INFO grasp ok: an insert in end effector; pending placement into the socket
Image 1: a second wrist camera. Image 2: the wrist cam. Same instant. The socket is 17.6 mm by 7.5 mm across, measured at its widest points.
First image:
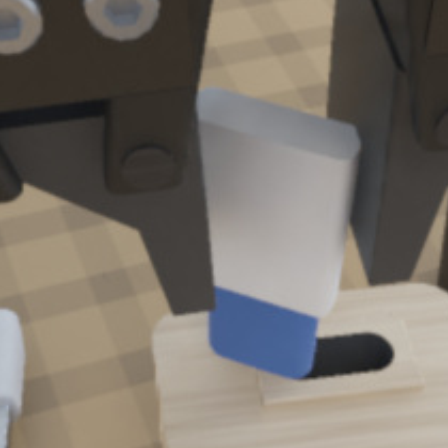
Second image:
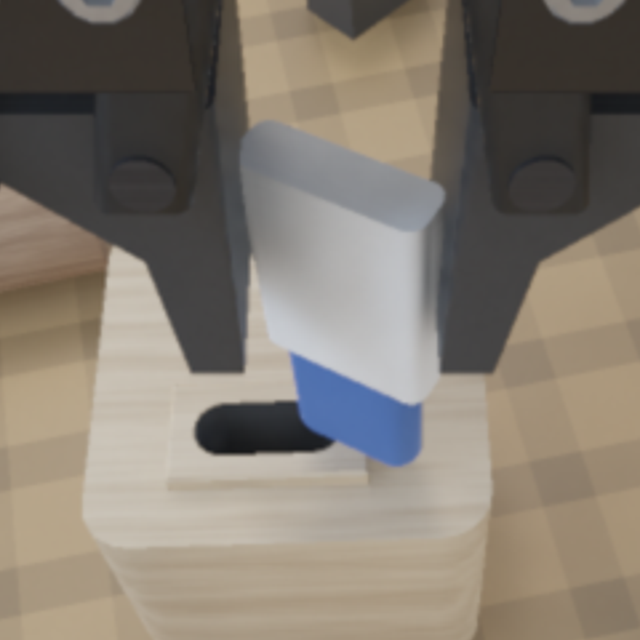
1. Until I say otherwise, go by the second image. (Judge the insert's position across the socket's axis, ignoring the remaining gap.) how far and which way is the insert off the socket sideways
10.6 mm right

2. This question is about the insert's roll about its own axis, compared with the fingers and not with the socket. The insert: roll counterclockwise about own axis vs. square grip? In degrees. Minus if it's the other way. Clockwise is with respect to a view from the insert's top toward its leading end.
-31

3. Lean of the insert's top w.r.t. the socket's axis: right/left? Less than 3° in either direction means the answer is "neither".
neither

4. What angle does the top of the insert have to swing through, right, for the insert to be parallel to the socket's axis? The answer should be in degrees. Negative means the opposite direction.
0

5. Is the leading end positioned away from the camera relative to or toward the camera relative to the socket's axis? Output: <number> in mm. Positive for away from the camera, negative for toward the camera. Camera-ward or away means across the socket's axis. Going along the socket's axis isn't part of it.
-2.9

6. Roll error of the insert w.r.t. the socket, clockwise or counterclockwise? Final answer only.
Clockwise

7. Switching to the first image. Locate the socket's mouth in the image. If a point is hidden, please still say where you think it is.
(335, 355)

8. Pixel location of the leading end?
(259, 354)

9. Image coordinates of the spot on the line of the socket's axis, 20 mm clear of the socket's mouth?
(353, 256)

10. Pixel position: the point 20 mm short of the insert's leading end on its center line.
(266, 254)

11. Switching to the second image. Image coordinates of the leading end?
(360, 430)

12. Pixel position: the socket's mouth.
(267, 427)

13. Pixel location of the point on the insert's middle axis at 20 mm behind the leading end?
(350, 320)

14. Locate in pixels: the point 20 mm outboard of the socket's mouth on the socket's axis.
(242, 318)

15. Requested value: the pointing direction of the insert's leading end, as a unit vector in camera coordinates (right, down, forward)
[0.07, 0.42, 0.90]

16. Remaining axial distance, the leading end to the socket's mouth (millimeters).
0.6 mm

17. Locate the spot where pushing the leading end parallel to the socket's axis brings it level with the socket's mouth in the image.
(361, 433)

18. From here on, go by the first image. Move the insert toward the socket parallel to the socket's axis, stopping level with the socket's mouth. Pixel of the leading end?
(259, 357)
